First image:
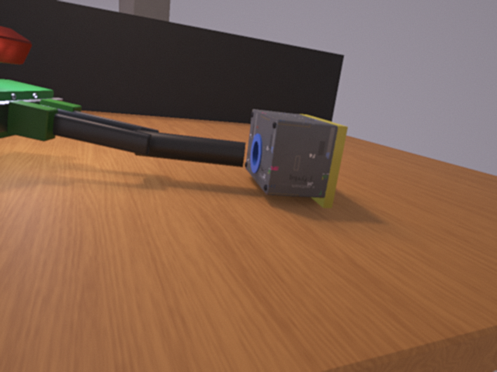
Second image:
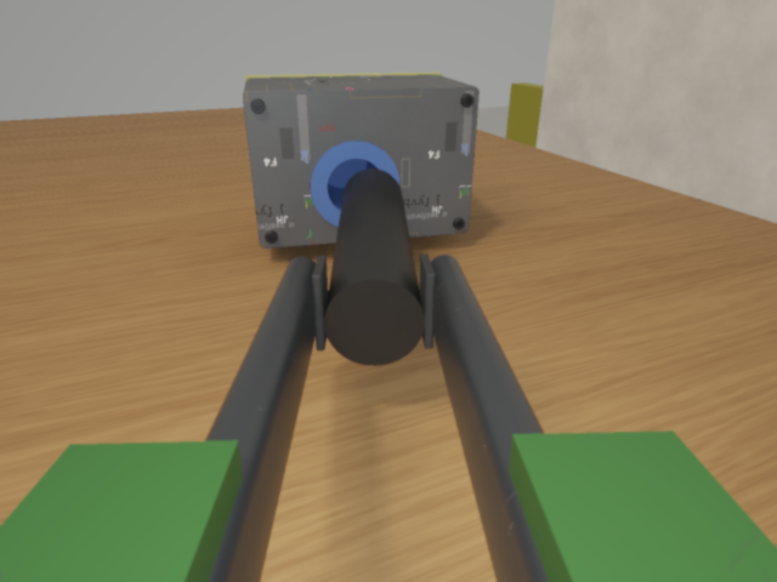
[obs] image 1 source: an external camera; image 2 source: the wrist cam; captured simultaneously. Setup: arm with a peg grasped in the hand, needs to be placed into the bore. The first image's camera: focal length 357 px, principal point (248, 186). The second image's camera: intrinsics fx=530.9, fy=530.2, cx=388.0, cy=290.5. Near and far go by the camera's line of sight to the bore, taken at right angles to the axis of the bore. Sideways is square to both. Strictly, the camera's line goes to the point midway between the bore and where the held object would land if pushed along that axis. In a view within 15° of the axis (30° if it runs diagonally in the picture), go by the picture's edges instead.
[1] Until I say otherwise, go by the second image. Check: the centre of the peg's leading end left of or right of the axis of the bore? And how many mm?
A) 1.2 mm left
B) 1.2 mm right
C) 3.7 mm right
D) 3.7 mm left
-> C
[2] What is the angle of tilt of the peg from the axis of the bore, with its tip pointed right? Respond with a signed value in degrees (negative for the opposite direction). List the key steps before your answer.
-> Tip at (372, 197)
50 mm back along its center line: (373, 244)
If it were straight, that would be at (400, 242)
The difference has a component of 24.4 px left
At about 3.05 px/mm, that's 24.4 / 3.05 = 8.0 mm
Its back end leans asin(8.0 / 50) = 9° that way, so its tip points right
Final answer: 9
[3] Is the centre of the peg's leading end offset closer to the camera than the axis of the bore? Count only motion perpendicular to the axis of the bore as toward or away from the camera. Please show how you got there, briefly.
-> The second image: tip at (372, 197), bore at (355, 187)
The first image: tip at (244, 154), bore at (255, 153)
Let g be the gap along the axis, d the offset away from the second image's camera, and s the offset to the right in the second image
s ≈ 3.7 mm
In the second image it looks 7.1 mm out along the axis: 0.31 g + 0.95 d - 0.02 s = 7.1
In the first image it looks 10.5 mm out along the axis: 0.97 g - 0.08 d - 0.23 s = 10.5
Solving: g = 12.0 mm, d = 3.6 mm
Final answer: No
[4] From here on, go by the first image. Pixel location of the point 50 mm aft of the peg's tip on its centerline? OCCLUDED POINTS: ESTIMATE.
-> (191, 149)
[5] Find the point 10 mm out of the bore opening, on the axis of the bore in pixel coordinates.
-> (245, 152)
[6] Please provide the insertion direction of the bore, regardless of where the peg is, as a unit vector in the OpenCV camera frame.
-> [0.97, 0.06, 0.23]
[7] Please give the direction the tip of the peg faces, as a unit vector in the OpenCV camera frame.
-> [0.99, 0.11, 0.06]
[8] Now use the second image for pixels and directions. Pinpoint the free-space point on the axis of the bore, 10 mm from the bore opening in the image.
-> (359, 193)
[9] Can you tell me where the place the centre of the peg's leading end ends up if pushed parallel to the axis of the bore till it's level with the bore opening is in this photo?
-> (367, 189)
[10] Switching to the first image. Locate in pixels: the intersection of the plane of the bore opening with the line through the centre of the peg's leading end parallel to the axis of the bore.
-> (256, 155)
